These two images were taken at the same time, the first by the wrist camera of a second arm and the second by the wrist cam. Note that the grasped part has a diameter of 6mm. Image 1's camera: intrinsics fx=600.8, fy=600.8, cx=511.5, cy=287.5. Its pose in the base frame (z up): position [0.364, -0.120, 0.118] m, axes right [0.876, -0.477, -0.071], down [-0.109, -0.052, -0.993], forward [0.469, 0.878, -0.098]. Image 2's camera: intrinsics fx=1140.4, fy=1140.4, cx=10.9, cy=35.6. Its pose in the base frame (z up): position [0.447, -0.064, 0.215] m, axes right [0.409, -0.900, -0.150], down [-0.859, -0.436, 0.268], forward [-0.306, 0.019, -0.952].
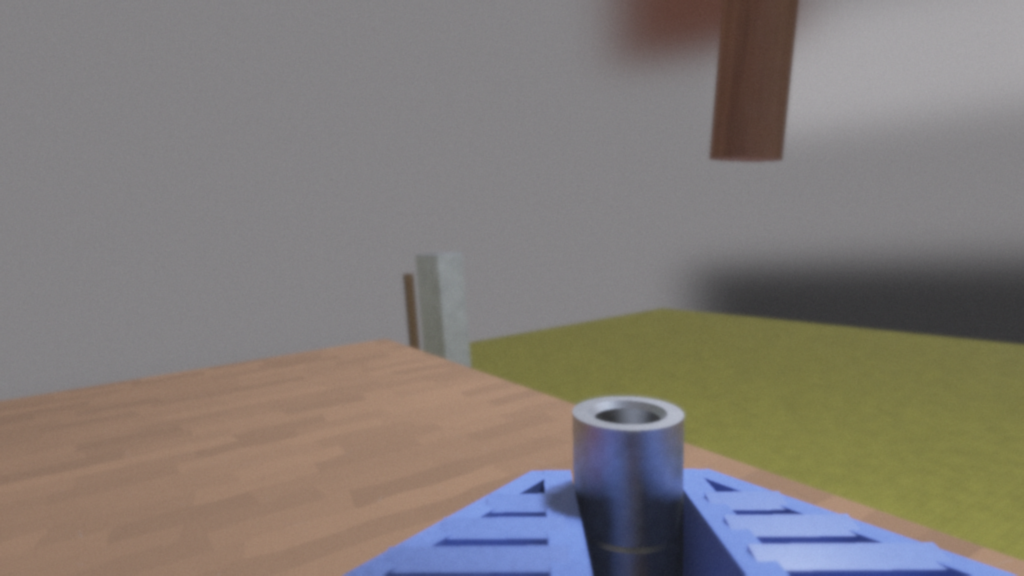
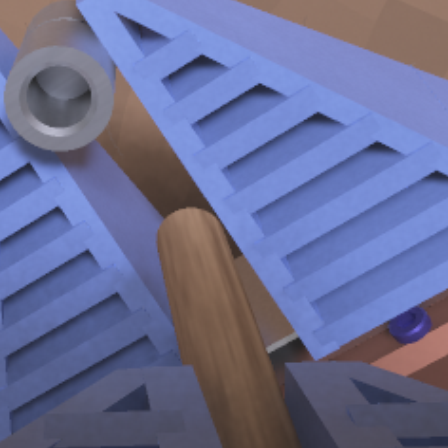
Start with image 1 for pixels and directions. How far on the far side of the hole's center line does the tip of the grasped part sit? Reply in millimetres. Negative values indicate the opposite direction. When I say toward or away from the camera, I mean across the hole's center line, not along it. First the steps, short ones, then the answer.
Image 1: tip at (745, 159), hole at (627, 411)
Image 2: tip at (190, 239), hole at (58, 99)
Let g be the gap along the axis, d the offset away from image 1's camera, and s the offset to the right in image 1
s ≈ 10.9 mm
In image 1 it looks 21.8 mm out along the axis: 0.95 g + 0.3 d - 0.03 s = 21.8
In image 2 it looks 9.3 mm out along the axis: 0.31 g - 0.8 d - 0.52 s = 9.3
Solving: g = 26.0 mm, d = -8.6 mm
=> -8.6
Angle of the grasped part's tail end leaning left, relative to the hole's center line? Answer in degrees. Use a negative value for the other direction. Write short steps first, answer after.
Tip at (745, 159)
10 mm back along its center line: (756, 38)
If it were straight, that would be at (746, 40)
The difference has a component of 9.2 px right
At about 12.69 px/mm, that's 9.2 / 12.69 = 0.7 mm
Its tail end leans asin(0.7 / 10) = 4° that way, so its tip points left
=> -4
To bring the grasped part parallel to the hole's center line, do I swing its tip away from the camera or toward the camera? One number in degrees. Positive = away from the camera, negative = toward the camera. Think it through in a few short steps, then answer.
Tip at (745, 159)
10 mm back along its center line: (756, 38)
If it were straight, that would be at (746, 40)
The difference has a component of 0.9 px toward the camera
At about 3.68 px/mm, that's 0.9 / 3.68 = 0.2 mm
Its tail end leans asin(0.2 / 10) = 1° that way, so its tip points away from the camera
=> -1
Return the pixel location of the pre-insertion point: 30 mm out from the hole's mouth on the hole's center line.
(626, 134)
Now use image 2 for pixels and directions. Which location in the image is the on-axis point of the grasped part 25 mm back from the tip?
(235, 398)
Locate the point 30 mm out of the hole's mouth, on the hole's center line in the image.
(33, 205)
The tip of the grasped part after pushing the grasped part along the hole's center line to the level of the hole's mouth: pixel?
(180, 140)
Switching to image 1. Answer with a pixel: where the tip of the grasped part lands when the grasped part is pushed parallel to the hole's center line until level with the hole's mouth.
(740, 448)
